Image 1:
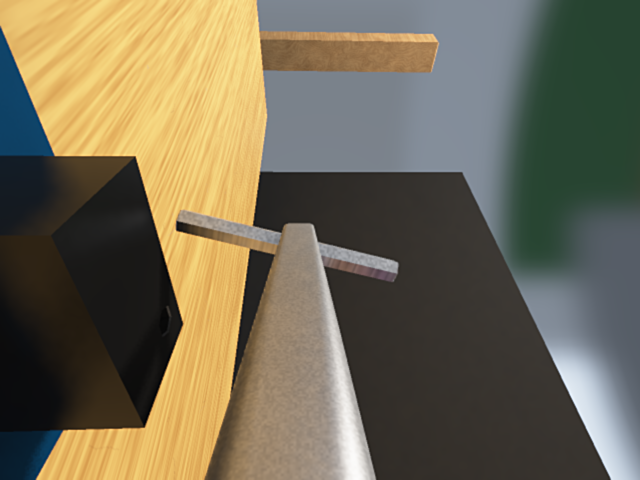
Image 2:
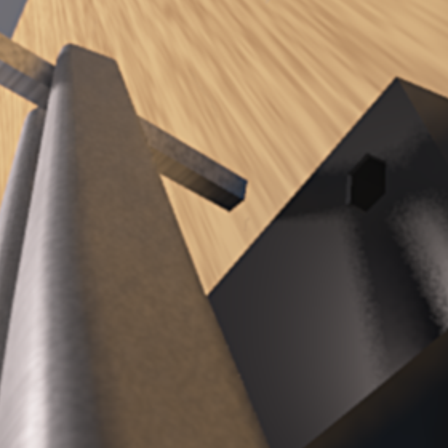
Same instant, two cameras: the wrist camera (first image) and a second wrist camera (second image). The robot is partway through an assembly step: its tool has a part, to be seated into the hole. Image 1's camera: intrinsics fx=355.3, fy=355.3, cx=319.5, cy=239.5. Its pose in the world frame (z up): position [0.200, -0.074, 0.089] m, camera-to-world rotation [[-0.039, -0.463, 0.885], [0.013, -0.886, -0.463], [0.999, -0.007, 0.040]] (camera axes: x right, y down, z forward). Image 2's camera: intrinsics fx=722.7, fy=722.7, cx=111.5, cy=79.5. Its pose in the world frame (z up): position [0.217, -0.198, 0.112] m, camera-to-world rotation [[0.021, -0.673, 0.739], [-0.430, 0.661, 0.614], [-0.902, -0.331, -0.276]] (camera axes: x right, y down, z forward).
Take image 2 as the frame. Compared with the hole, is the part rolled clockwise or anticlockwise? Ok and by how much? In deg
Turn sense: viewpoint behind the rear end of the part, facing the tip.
anticlockwise, 1°
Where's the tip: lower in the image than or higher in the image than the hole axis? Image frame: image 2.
lower
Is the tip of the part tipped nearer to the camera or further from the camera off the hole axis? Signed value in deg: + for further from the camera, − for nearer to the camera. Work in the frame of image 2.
12
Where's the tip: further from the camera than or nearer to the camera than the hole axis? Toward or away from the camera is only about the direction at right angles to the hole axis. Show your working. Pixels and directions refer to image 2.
Image 2: tip at (234, 193), hole at (365, 183)
Image 1: tip at (179, 219), hole at (165, 320)
Let g be the gap along the axis, d the offset away from image 2's camera, and s the offset downward in image 2
s ≈ 8.1 mm
In image 2 it looks 19.4 mm out along the axis: 0.8 g + 0.6 d - 0.03 s = 19.4
In image 1 it looks -28.8 mm across the axis (down is positive): -0.99 d - 0.11 s = -28.8
Solving: g = 3.4 mm, d = 28.2 mm
=> further
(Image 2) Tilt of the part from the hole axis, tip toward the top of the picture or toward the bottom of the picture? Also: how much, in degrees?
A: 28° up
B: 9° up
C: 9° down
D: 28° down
C
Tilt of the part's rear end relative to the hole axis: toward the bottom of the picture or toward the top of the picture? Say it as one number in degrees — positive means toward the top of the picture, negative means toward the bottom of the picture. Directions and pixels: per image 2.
9
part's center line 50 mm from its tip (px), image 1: (342, 259)
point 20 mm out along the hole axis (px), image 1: (235, 319)
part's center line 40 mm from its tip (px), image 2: (49, 87)
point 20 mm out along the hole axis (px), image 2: (241, 138)
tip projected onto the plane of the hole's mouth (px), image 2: (251, 199)
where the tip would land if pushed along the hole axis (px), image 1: (166, 219)
